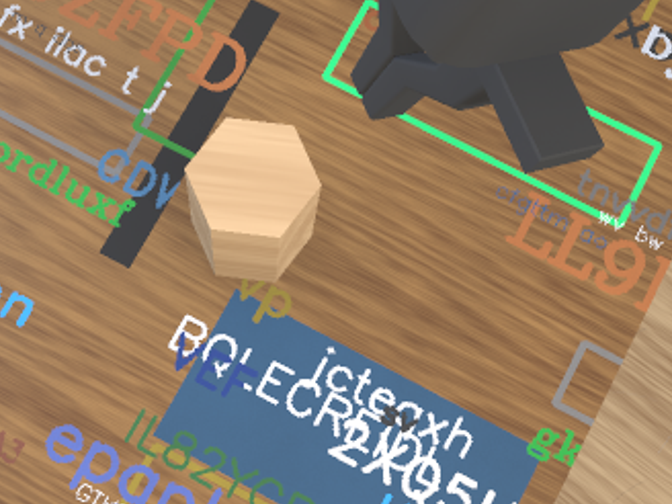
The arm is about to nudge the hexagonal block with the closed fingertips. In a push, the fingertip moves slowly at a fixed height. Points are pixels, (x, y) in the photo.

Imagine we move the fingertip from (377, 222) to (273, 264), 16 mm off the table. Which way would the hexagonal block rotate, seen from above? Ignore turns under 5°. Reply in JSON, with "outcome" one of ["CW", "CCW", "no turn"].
{"outcome": "CW"}
